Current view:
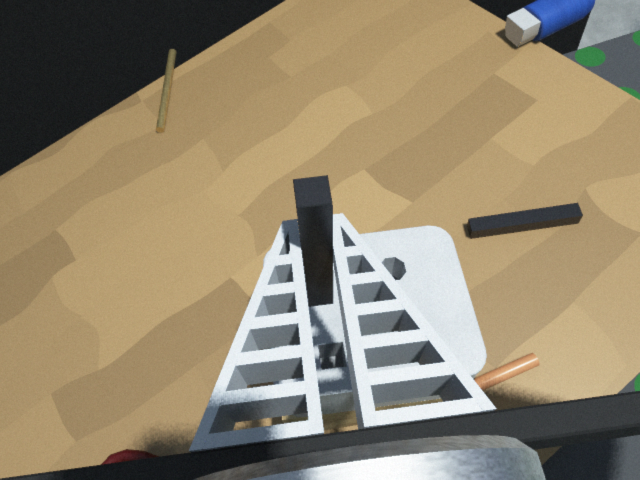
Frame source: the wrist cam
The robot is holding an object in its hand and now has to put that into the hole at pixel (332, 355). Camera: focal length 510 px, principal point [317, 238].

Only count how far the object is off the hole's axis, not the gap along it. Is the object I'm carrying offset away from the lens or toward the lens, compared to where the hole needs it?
It's offset away from the lens.

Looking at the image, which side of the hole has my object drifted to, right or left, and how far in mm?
Left, 3 mm

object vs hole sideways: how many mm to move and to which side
3 mm, right

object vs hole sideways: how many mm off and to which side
3 mm, left
